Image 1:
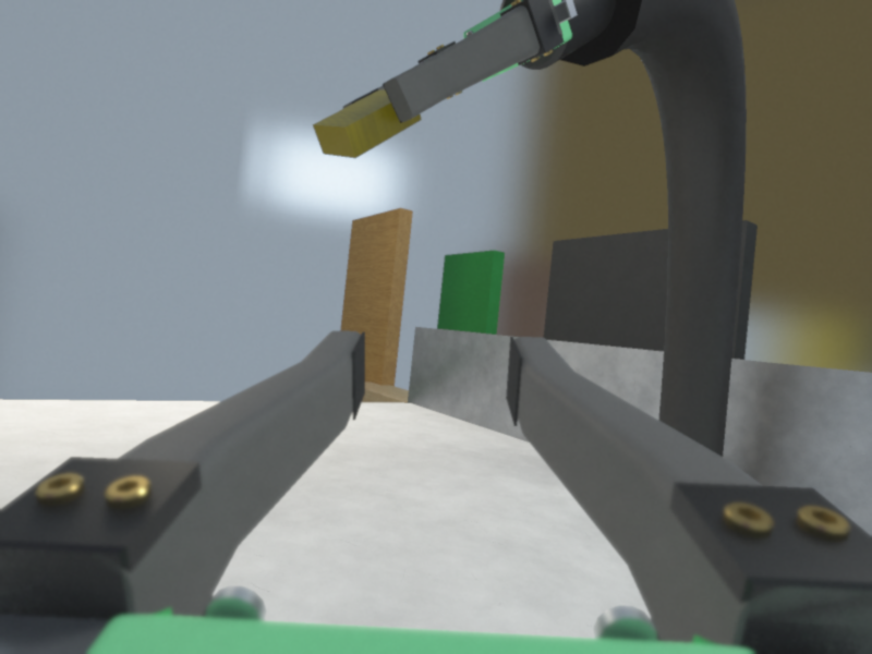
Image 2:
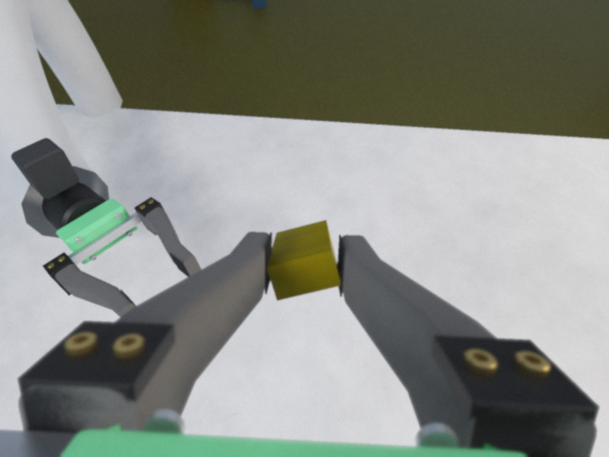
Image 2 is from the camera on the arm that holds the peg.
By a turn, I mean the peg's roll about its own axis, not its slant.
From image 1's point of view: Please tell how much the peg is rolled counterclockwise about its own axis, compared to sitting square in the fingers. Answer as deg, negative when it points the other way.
-17
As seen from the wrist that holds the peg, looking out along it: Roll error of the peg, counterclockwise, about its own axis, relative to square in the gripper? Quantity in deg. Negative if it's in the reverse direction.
17
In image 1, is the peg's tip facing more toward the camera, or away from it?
toward
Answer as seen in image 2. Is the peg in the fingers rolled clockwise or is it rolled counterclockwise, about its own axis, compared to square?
counterclockwise
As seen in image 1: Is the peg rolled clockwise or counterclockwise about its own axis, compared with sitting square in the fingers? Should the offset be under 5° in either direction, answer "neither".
clockwise
